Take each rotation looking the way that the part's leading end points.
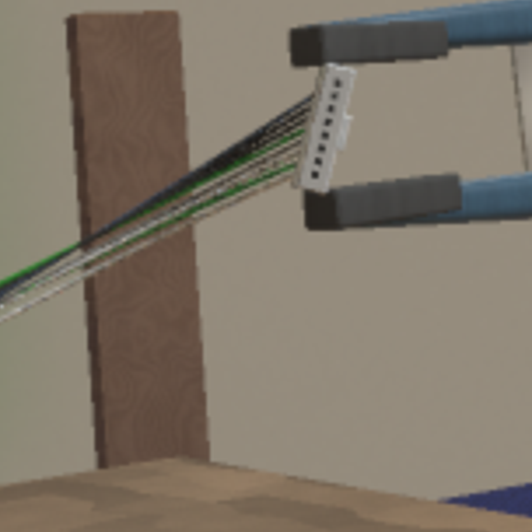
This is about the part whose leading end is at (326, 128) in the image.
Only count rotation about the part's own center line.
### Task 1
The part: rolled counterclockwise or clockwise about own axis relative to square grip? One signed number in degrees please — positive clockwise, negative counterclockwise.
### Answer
-19
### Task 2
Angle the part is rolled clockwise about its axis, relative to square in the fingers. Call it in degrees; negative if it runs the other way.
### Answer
-19
